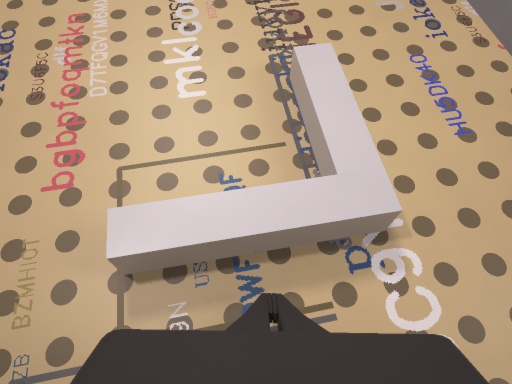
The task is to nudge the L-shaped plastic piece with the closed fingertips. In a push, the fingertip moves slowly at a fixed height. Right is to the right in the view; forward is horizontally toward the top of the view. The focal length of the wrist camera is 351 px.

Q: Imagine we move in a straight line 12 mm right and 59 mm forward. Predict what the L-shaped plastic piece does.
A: It slides along with almost no turn.

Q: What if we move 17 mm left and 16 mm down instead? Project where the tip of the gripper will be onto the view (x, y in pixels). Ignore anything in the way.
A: [240, 304]

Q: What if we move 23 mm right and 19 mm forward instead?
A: [313, 262]
